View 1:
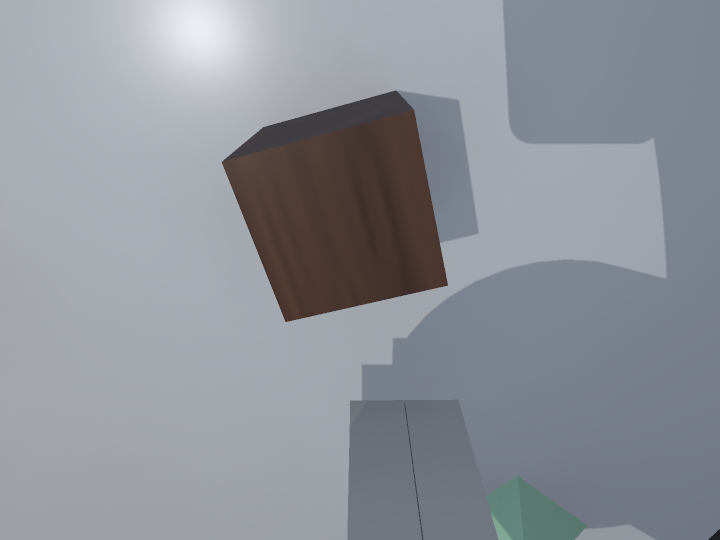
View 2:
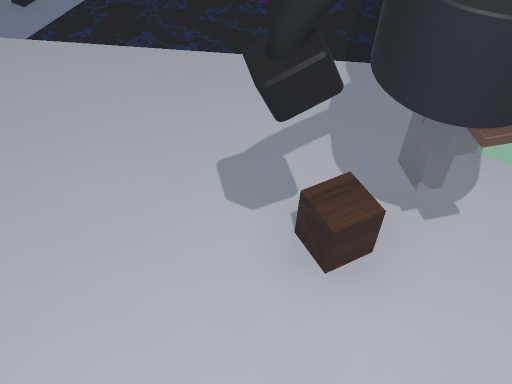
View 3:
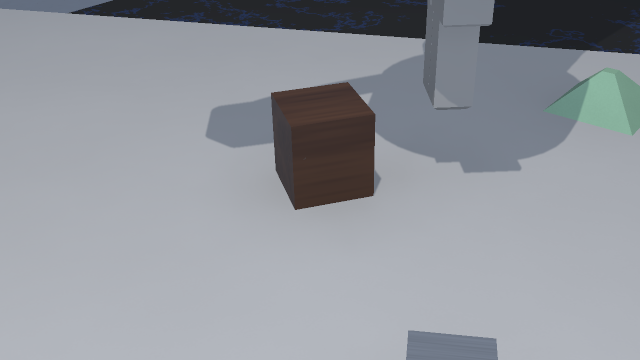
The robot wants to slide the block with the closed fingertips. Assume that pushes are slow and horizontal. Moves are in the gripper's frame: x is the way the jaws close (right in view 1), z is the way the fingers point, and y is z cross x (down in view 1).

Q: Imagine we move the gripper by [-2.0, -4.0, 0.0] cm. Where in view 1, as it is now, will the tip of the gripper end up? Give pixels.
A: [308, 271]

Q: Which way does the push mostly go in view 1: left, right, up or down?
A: up

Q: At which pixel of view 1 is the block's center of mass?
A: [345, 197]

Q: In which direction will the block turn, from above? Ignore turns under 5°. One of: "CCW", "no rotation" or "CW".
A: CW
